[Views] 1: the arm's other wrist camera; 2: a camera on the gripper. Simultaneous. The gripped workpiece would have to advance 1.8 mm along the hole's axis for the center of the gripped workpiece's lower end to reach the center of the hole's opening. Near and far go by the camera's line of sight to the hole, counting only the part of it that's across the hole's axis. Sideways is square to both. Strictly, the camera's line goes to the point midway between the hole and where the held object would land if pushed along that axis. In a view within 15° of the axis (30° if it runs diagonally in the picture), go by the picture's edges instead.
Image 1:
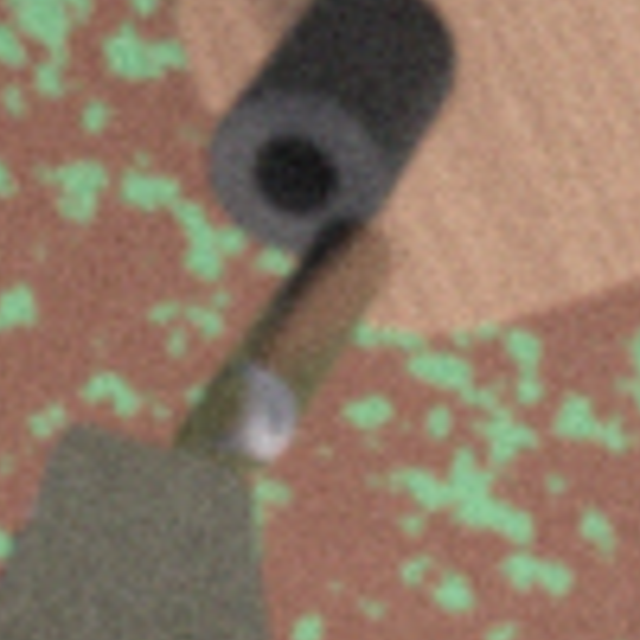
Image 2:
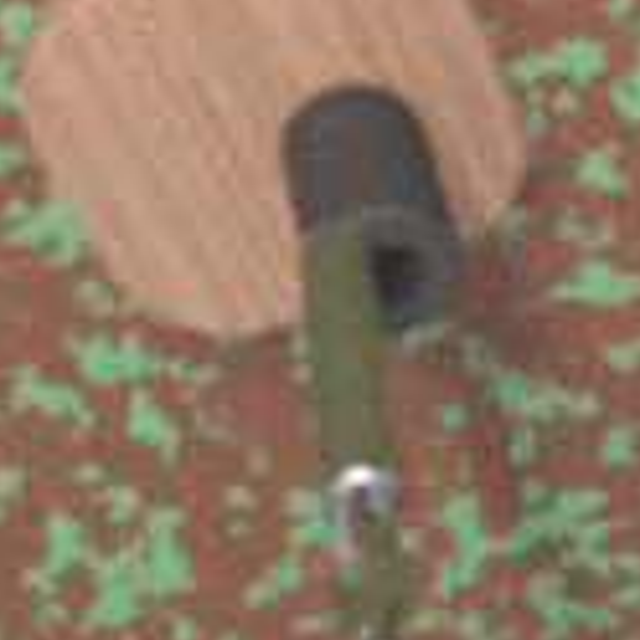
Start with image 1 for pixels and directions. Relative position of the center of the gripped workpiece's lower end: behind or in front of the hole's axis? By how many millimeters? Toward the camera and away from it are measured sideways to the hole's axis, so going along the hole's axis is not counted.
behind, 1.5 mm
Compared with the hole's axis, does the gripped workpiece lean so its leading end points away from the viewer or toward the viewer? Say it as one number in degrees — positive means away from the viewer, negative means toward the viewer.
7.5
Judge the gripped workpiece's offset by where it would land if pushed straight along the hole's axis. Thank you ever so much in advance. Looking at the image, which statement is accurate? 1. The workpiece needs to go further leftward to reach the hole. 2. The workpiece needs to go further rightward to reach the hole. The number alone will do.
1
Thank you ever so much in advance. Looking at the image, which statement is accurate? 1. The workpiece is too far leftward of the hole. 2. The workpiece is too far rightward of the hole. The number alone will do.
2
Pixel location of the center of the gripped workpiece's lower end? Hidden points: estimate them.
(353, 255)
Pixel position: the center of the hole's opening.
(294, 175)
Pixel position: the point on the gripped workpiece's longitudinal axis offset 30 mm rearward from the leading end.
(225, 443)
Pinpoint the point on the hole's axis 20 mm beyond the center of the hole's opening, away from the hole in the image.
(193, 325)
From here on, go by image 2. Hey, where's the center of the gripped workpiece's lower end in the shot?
(334, 246)
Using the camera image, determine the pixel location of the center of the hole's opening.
(387, 276)
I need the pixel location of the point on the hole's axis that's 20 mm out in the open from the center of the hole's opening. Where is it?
(428, 438)
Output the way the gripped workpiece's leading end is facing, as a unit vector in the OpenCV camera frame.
[-0.20, -0.65, 0.73]
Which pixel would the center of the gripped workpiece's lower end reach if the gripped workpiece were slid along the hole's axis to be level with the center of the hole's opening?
(331, 232)
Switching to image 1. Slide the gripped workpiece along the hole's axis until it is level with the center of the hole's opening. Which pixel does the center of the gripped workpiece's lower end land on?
(361, 242)
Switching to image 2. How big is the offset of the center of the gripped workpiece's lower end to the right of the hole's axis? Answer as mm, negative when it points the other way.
-3.2
